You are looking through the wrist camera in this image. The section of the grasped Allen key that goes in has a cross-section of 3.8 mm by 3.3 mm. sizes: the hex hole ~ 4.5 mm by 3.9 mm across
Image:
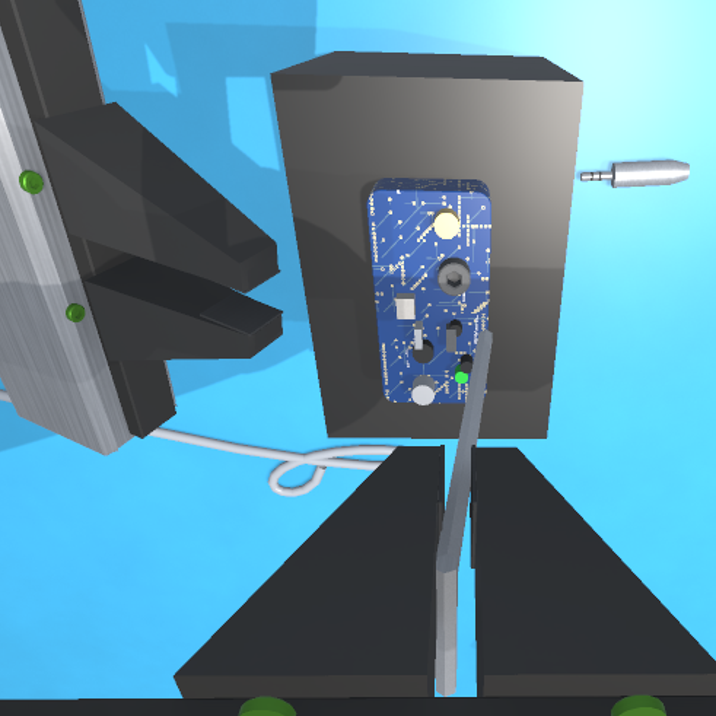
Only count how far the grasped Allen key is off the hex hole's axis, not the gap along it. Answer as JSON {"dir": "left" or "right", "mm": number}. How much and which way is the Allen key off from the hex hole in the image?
{"dir": "right", "mm": 8}

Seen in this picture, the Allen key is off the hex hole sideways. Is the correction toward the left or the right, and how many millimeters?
Toward the left, 8 mm

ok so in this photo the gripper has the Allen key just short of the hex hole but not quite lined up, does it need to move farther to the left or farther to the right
farther to the left

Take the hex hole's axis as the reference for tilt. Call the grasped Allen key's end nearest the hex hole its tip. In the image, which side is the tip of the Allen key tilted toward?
Right

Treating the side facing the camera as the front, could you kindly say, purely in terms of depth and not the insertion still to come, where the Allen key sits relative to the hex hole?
Behind it
